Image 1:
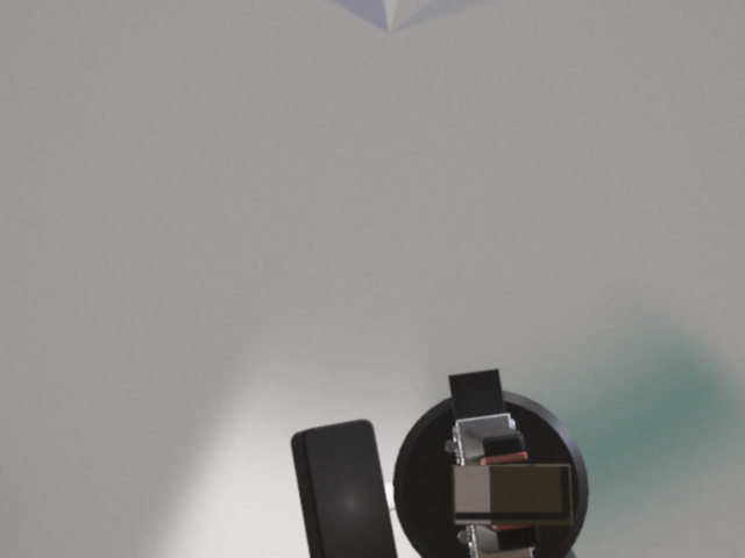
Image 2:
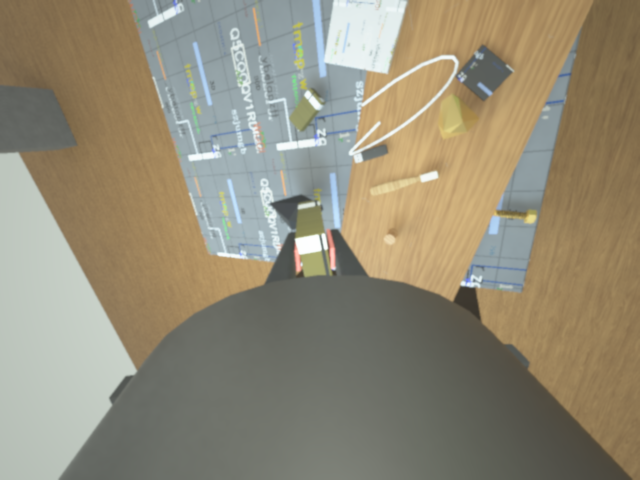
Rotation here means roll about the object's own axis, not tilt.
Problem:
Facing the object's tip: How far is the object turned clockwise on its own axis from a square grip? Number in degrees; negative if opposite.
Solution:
+7

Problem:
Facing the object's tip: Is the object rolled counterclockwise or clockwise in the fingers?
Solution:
Clockwise

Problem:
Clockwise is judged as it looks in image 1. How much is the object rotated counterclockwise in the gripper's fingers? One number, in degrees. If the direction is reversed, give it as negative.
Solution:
-7
